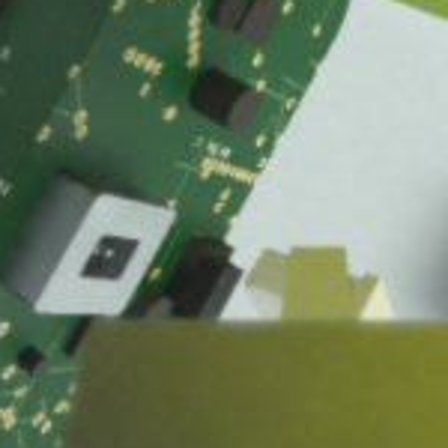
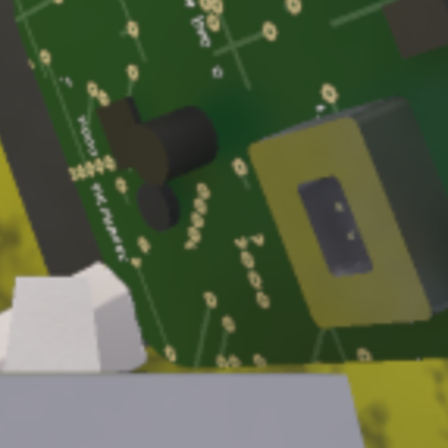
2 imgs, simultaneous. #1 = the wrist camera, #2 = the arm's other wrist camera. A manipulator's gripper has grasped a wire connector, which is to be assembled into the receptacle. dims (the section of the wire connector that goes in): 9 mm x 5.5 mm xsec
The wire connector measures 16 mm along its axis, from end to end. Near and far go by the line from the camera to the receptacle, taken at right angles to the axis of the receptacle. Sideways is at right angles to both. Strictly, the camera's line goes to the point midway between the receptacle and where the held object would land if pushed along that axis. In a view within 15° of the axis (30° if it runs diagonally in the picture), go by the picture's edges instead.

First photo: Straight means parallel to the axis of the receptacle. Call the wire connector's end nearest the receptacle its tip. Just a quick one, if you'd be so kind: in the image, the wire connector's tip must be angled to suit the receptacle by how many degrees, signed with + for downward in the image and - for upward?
-12.0°

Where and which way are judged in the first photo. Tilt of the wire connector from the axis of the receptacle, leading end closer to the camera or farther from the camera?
farther

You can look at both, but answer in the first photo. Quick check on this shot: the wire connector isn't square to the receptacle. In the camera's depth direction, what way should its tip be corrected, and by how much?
Toward the camera, 7.9°

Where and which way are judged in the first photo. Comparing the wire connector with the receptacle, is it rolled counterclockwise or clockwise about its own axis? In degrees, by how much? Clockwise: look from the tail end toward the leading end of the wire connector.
clockwise, 30.3°

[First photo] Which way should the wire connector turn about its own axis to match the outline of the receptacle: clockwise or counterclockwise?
counterclockwise

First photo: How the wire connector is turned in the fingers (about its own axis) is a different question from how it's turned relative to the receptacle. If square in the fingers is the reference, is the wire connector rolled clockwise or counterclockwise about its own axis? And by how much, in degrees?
counterclockwise, 13.1°

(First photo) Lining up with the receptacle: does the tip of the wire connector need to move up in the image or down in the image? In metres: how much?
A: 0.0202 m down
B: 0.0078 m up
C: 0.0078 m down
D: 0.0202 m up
C

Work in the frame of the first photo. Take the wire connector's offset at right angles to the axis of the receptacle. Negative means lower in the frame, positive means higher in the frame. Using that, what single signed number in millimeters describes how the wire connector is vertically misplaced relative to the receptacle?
+7.8 mm

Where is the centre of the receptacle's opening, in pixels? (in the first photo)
[110, 258]

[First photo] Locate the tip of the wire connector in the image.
[263, 285]

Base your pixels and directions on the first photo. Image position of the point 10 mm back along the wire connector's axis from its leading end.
[333, 309]

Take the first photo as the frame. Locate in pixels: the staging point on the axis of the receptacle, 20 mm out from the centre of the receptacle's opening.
[226, 340]

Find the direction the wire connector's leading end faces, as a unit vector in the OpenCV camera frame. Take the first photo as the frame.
[-0.86, -0.16, 0.48]

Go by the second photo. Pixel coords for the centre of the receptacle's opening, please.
[334, 226]

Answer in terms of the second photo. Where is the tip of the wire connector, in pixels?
[124, 311]

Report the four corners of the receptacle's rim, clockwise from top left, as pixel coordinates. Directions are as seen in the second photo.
[295, 184], [337, 174], [375, 271], [331, 277]

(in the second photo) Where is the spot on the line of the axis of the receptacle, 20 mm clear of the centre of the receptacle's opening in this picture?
[178, 304]

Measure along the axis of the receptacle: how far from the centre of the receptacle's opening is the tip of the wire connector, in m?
0.0206 m

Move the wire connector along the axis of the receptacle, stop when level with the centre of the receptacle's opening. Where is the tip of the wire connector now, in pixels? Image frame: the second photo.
[281, 234]

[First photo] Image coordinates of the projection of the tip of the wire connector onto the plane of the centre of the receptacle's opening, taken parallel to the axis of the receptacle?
[141, 204]
